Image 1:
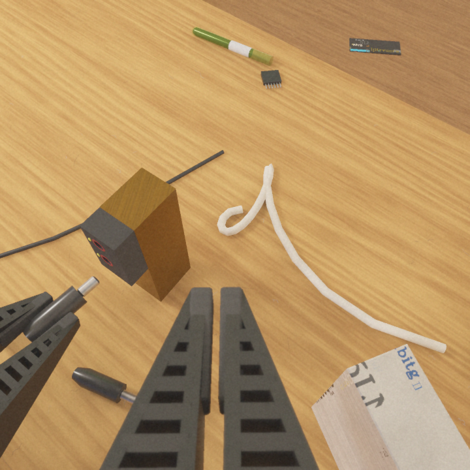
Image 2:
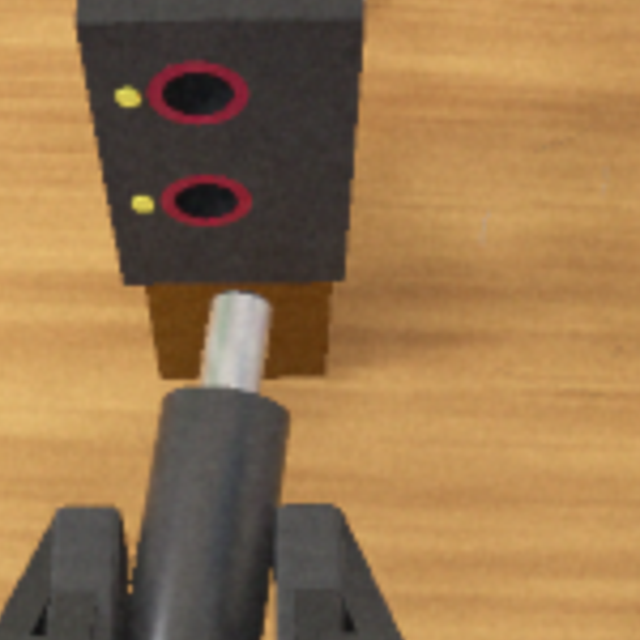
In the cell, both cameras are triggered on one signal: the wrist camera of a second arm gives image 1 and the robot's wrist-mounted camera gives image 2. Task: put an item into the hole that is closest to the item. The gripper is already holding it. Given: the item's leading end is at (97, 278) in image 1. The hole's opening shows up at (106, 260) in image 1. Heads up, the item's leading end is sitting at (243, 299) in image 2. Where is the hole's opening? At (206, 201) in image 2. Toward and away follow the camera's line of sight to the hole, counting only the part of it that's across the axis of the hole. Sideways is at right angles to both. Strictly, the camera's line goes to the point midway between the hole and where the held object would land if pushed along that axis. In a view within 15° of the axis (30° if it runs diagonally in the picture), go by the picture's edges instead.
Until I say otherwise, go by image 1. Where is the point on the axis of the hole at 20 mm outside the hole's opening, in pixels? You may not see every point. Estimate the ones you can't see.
(78, 289)
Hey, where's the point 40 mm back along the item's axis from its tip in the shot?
(31, 335)
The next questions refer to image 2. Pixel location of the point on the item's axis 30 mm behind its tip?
(194, 624)
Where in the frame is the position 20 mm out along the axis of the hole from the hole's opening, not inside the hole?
(204, 394)
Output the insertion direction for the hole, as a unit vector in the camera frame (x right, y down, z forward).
[-0.01, -0.88, 0.47]
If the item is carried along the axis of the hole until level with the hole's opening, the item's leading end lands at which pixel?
(242, 202)
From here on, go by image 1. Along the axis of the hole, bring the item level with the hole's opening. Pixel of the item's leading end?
(111, 264)
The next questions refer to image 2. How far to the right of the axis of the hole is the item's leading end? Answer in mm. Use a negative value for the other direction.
3.4
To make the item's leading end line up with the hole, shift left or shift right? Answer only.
Left
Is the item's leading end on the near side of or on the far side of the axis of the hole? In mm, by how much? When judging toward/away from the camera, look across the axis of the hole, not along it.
Far side, 0.1 mm
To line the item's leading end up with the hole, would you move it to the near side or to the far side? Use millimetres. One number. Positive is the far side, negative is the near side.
-0.1
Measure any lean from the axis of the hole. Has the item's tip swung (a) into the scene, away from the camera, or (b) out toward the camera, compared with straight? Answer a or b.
b
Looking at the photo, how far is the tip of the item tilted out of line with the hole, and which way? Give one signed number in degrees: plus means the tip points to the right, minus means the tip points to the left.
8°
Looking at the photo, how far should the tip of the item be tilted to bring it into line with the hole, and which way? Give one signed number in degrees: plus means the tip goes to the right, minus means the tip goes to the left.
-8°
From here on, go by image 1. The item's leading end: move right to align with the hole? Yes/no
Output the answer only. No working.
No
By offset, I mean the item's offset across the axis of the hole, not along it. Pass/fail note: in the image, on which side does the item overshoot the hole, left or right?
Right
